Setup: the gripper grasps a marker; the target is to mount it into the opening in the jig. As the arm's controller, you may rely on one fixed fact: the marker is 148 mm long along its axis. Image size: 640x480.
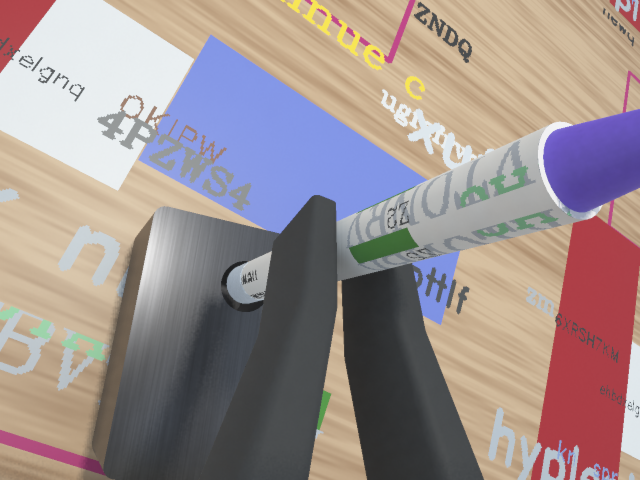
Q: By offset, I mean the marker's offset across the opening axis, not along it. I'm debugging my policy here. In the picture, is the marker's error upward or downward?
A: Upward
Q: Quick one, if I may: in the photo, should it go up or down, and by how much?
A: Down, 0.7 mm
